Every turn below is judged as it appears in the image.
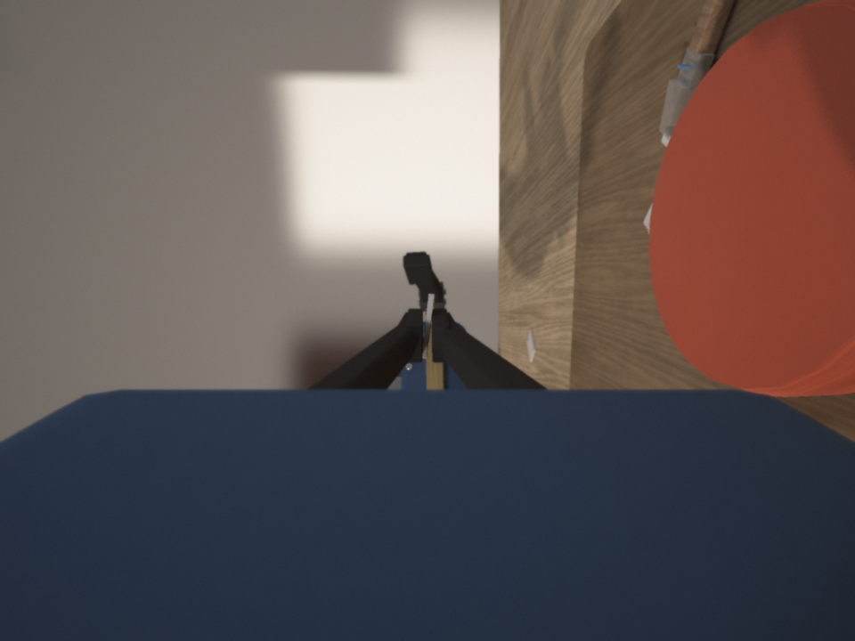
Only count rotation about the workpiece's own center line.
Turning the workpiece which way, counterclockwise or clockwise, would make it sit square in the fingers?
counterclockwise
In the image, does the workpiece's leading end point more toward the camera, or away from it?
away
